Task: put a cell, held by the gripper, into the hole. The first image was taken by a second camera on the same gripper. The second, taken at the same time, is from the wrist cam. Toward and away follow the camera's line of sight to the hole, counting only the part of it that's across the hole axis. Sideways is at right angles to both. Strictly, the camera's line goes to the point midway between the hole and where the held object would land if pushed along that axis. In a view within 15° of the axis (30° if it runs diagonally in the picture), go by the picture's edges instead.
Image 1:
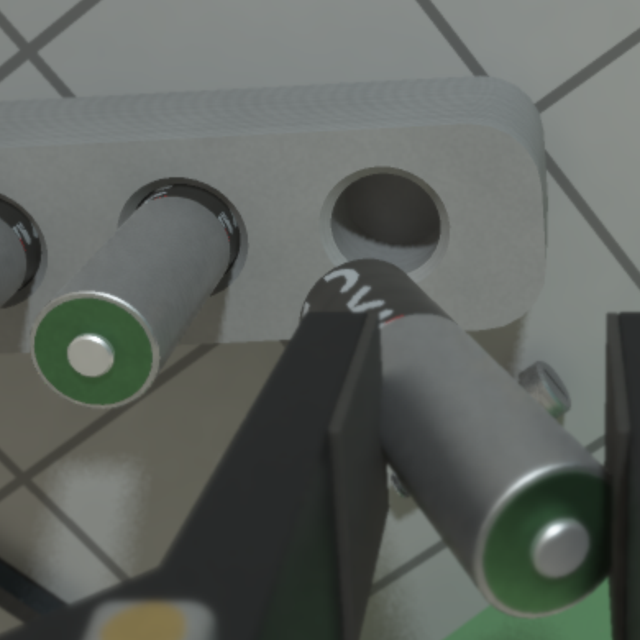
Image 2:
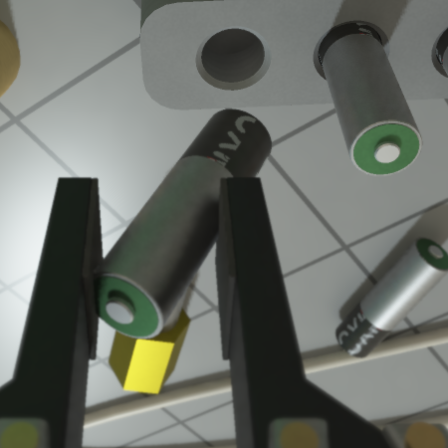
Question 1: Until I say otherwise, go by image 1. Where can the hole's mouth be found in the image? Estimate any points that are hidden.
(384, 229)

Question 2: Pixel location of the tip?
(359, 316)

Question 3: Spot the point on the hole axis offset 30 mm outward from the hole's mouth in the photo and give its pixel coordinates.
(351, 318)

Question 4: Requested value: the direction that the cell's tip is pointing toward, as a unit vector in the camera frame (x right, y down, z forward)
[-0.45, -0.31, 0.84]

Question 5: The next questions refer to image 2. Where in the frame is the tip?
(239, 137)

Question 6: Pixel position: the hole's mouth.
(233, 59)

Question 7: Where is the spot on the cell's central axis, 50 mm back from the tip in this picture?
(122, 307)

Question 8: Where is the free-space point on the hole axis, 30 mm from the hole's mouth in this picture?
(244, 138)

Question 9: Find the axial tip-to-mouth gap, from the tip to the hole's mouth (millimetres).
29.7 mm

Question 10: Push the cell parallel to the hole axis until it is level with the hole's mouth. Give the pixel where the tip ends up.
(229, 59)

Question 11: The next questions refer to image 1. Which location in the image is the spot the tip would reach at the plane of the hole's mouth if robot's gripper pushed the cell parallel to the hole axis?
(391, 228)

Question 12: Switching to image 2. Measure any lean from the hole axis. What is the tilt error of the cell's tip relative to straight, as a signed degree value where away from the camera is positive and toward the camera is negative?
+5°

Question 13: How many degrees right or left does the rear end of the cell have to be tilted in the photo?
26° right.

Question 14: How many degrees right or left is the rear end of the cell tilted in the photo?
26° left.
